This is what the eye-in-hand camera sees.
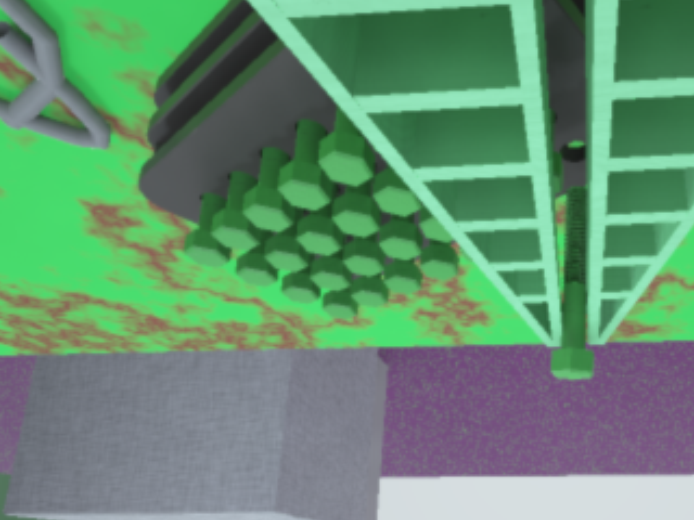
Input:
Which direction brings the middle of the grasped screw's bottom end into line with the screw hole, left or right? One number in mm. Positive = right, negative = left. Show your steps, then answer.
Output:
Leading end at x=578, y=191, screw hole at x=574, y=152
Gap along the axis ≈ 9.3 mm
Pushed straight in, it lands at x=577, y=157
Its miss has a component of 3.1 px right
Scale that way ≈ 4.22 px/mm
Offset = 3.1 / 4.22 = 0.7 mm
=> -0.7

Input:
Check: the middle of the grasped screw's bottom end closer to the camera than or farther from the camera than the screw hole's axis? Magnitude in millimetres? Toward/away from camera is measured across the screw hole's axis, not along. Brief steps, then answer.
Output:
Leading end at x=578, y=191, screw hole at x=574, y=152
Gap along the axis ≈ 9.3 mm
Pushed straight in, it lands at x=577, y=157
Its miss has a component of 5.4 px farther from the camera
Scale that way ≈ 2.91 px/mm
Offset = 5.4 / 2.91 = 1.9 mm
=> farther, 1.9 mm

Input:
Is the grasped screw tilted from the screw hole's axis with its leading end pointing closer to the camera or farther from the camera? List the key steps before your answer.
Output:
Leading end at x=578, y=191
30 mm back along its center line: x=574, y=317
If it were straight, that would be at x=579, y=309
The difference has a component of 9.6 px farther from the camera
At about 1.9 px/mm, that's 9.6 / 1.9 = 5.1 mm
Its rear end leans asin(5.1 / 30) = 10° that way, so its leading end points closer to the camera
=> closer

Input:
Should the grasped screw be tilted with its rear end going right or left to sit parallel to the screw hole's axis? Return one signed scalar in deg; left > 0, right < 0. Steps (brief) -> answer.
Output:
Leading end at x=578, y=191
30 mm back along its center line: x=574, y=317
If it were straight, that would be at x=579, y=309
The difference has a component of 4.9 px left
At about 4.4 px/mm, that's 4.9 / 4.4 = 1.1 mm
Its rear end leans asin(1.1 / 30) = 2° that way, so its leading end points right
=> -2
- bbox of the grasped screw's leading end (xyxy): [565, 185, 590, 197]
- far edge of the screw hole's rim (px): x=574, y=162
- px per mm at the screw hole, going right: 4.2
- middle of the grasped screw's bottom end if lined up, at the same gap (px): x=574, y=186
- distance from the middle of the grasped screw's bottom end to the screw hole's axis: 2.0 mm
